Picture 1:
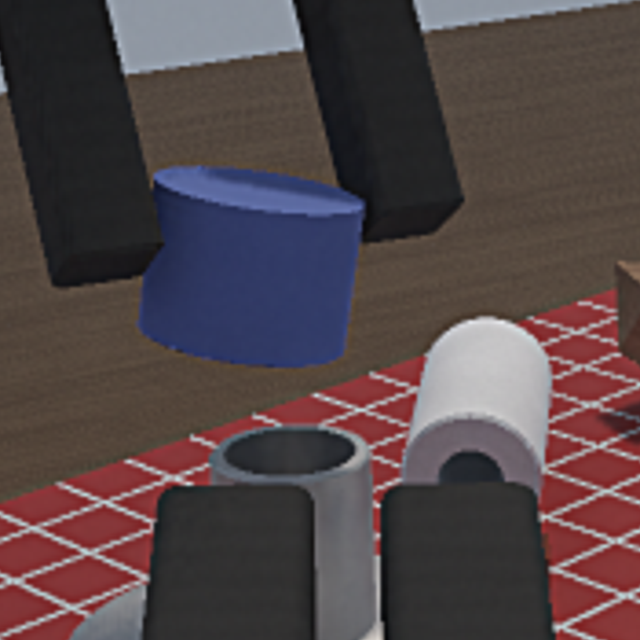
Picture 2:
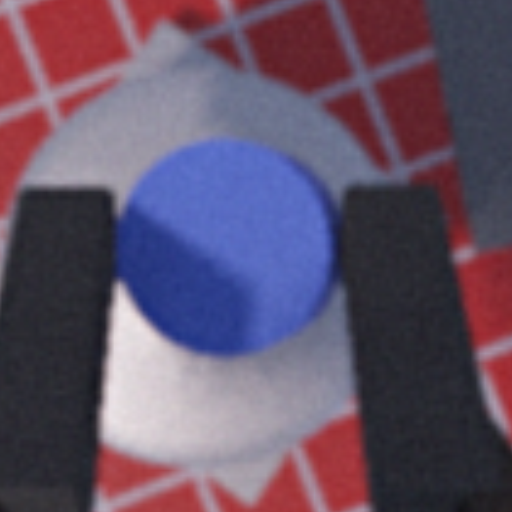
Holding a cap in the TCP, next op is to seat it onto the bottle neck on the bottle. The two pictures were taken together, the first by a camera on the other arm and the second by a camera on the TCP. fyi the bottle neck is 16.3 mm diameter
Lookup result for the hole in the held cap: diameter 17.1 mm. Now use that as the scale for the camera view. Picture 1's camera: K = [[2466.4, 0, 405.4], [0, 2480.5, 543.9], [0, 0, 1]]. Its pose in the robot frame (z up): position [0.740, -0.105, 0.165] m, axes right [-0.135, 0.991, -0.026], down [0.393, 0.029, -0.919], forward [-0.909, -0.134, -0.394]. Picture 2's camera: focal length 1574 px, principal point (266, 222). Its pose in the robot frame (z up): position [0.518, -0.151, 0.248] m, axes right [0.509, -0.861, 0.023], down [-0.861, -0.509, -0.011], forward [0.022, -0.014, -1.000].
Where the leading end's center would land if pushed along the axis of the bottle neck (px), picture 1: (248, 469)
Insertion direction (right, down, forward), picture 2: [-0.02, 0.01, 1.00]

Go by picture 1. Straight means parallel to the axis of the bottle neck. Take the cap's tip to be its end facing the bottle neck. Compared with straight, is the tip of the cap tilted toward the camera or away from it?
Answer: The tip is tilted 4° toward the camera.
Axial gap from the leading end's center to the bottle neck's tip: 1.34 cm

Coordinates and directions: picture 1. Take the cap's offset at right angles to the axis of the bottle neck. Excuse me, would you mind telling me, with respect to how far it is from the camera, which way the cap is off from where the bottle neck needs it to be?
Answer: Too near the camera

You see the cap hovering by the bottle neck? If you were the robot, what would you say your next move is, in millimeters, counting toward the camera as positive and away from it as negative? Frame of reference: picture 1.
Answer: -4.4 mm
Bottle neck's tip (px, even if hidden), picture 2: (197, 270)
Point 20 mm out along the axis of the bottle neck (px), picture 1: (280, 258)
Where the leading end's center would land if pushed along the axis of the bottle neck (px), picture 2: (247, 245)
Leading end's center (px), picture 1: (240, 339)
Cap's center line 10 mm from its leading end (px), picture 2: (229, 247)
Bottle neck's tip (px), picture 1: (290, 451)

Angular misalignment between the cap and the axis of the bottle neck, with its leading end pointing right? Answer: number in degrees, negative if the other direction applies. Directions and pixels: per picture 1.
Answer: -10

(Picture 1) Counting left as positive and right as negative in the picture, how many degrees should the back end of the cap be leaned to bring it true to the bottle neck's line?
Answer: 10°
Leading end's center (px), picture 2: (248, 245)
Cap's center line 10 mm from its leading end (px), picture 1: (253, 237)
